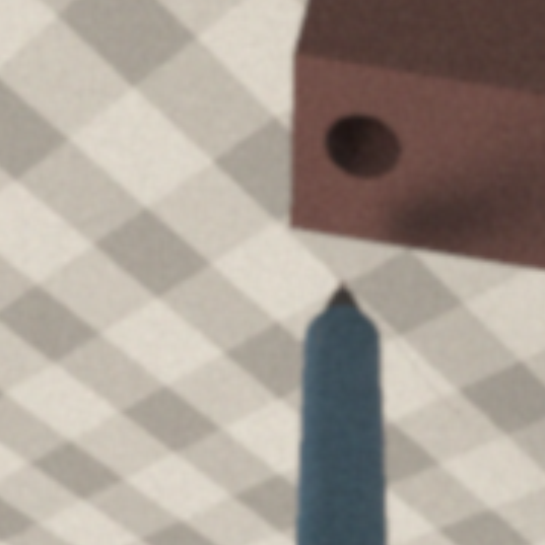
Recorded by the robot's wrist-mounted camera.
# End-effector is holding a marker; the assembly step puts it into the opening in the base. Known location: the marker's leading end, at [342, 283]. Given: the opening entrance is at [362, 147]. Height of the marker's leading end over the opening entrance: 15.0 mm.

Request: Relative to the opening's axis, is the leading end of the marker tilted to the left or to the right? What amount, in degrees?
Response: Left, 6°
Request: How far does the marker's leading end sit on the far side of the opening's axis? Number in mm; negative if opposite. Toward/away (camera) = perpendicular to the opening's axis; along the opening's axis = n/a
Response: 14.3
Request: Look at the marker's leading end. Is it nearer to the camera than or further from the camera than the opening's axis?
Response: Further
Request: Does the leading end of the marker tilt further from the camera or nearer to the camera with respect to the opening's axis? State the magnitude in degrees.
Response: Further, 21°
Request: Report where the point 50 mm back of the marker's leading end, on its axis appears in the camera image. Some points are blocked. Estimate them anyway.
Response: [341, 447]
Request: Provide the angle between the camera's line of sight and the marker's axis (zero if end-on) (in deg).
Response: 26°
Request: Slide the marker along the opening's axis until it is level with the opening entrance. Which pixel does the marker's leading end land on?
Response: [357, 216]
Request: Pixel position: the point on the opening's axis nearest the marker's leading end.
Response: [347, 215]
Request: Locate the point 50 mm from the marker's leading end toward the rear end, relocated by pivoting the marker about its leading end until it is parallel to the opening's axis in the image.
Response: [286, 531]
